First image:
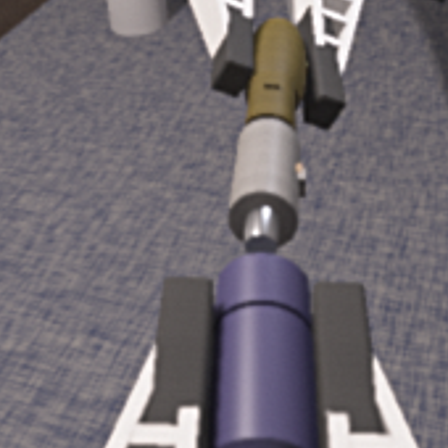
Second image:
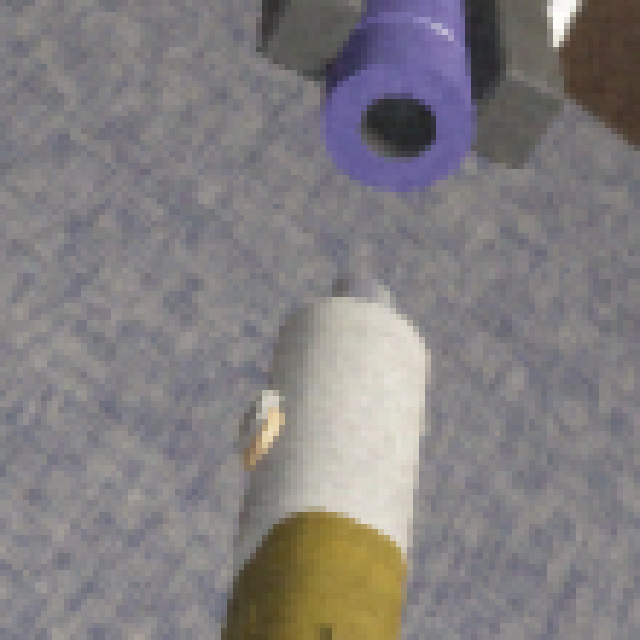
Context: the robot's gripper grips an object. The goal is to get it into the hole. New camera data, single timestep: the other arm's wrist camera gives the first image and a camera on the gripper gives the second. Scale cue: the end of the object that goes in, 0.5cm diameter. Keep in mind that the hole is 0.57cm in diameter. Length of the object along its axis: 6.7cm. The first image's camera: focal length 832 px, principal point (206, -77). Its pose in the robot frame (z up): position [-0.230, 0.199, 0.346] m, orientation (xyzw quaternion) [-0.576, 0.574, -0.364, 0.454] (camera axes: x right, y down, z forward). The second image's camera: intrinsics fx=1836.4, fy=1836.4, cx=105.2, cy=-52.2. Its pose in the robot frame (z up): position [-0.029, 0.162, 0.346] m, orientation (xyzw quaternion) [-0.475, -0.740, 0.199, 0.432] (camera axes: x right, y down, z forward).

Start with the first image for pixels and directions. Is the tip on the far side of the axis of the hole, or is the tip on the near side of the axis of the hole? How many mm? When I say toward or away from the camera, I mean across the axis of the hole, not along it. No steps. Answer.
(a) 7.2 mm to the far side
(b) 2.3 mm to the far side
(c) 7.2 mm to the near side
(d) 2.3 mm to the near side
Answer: a

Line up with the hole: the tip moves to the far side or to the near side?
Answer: Near side

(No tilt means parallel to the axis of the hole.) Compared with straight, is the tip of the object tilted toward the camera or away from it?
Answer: The tip is tilted 7° toward the camera.

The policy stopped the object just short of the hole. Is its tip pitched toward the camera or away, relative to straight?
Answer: Its tip is pitched toward the camera.
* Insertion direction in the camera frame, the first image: [-0.06, 0.43, -0.90]
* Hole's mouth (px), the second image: (397, 128)

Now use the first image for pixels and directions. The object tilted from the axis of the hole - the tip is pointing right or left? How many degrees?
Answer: 3° left

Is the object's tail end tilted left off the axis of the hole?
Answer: No
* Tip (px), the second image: (359, 299)
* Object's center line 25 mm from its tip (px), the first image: (268, 148)
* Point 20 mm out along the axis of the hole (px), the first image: (263, 176)
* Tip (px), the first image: (260, 247)
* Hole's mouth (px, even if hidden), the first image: (263, 287)
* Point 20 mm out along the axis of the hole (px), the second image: (402, 284)
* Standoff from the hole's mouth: 13.2 mm
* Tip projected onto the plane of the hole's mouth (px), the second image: (359, 197)
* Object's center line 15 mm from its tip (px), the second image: (336, 450)
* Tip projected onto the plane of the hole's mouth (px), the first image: (260, 326)

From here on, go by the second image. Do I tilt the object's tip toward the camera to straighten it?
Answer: No.
